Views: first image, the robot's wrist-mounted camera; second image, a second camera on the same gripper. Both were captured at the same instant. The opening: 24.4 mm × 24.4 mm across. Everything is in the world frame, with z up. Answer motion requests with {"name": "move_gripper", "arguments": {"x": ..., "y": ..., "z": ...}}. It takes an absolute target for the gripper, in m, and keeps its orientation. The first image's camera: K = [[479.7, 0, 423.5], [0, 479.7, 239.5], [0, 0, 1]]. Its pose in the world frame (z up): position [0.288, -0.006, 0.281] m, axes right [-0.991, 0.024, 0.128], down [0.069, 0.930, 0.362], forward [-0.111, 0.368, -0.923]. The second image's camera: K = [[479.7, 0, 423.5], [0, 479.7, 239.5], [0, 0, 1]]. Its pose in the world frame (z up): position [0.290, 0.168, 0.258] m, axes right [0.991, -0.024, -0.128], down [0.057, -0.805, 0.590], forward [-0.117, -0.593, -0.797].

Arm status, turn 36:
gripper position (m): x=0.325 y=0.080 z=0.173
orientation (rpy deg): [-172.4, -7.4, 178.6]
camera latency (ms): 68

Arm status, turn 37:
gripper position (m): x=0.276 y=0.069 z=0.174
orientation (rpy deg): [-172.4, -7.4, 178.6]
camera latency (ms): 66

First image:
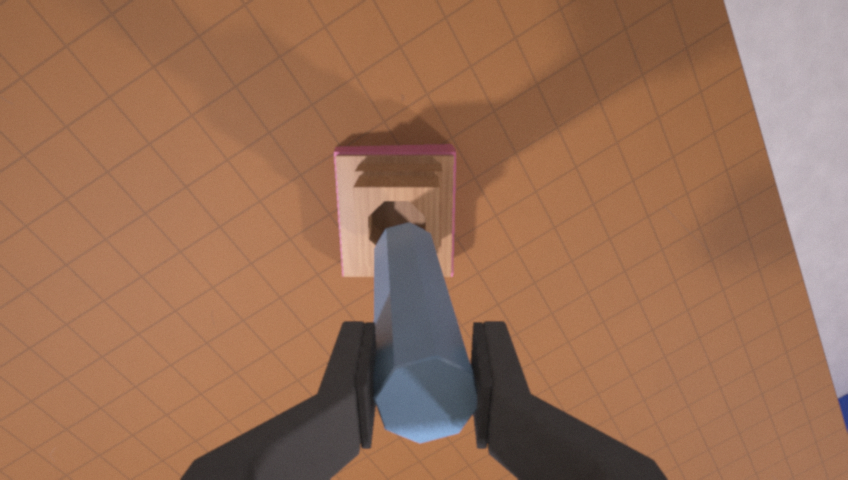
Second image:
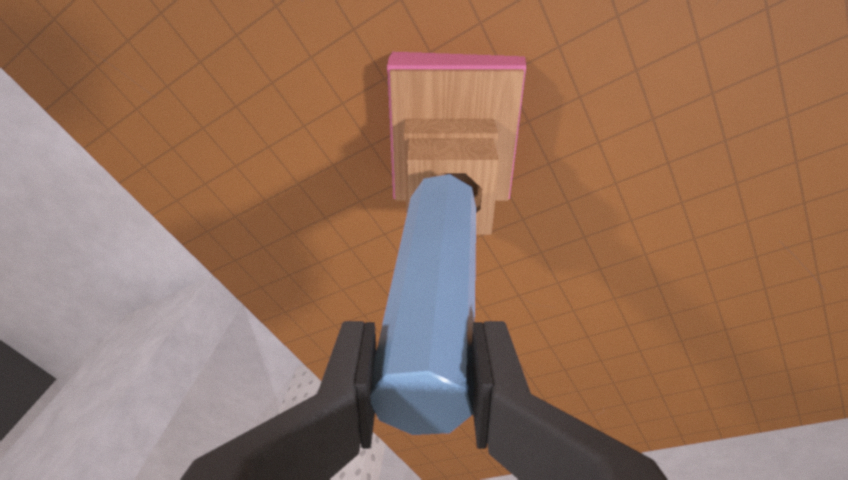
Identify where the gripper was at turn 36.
x=0.325 y=0.080 z=0.173
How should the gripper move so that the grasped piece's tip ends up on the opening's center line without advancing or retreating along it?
{"name": "move_gripper", "arguments": {"x": 0.280, "y": 0.063, "z": 0.173}}
